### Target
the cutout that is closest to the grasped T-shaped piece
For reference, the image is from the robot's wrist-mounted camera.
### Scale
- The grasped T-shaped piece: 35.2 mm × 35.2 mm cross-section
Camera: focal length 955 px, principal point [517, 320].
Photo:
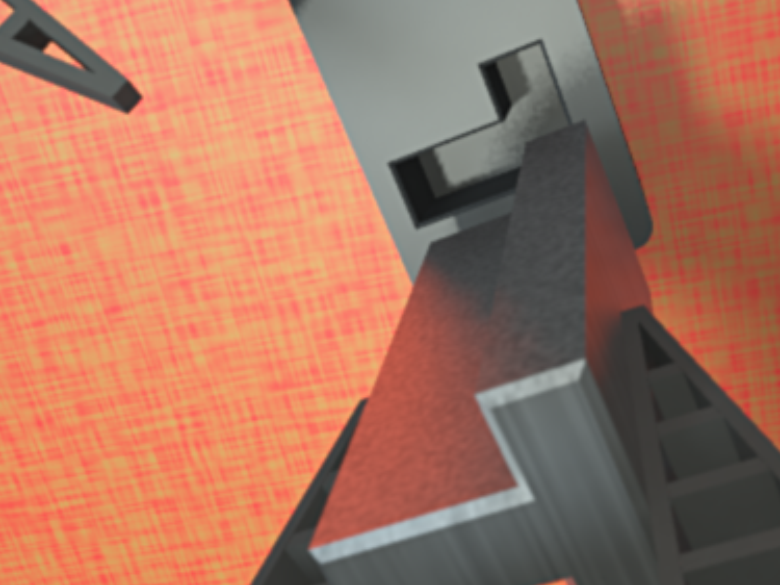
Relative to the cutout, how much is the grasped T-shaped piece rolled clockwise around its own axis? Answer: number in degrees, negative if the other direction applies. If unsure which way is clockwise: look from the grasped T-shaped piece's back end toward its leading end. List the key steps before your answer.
Across its leading end, its midline runs from [450, 266] to [612, 208]
Matched to the cutout, that would run from [450, 265] to [612, 209]
So it's rolled about 1° counterclockwise
So: -1
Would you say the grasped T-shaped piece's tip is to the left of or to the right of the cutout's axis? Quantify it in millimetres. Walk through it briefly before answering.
Leading end at [529, 238], cutout at [487, 164]
Gap along the axis ≈ 13.8 mm
Pushed straight in, it lands at [533, 220]
Its miss has a component of 46.1 px right
Scale that way ≈ 5.0 px/mm
Offset = 46.1 / 5.0 = 9.2 mm
So: right, 9.2 mm
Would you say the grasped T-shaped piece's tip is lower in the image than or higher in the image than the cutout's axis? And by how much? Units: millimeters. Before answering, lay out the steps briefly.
Leading end at [529, 238], cutout at [487, 164]
Gap along the axis ≈ 13.8 mm
Pushed straight in, it lands at [533, 220]
Its miss has a component of 55.6 px toward the bottom of the picture
Scale that way ≈ 4.95 px/mm
Offset = 55.6 / 4.95 = 11.2 mm
So: lower, 11.2 mm
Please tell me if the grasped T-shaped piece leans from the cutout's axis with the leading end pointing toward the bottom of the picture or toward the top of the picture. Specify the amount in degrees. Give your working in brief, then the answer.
Leading end at [529, 238]
50 mm back along its center line: [511, 366]
If it were straight, that would be at [512, 330]
The difference has a component of 37.2 px toward the bottom of the picture
At about 6.68 px/mm, that's 37.2 / 6.68 = 5.6 mm
Its back end leans asin(5.6 / 50) = 6° that way, so its leading end points toward the top of the picture
So: up, 6°
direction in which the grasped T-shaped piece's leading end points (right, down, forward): [0.06, -0.44, 0.90]
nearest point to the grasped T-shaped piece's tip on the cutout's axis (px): [480, 178]
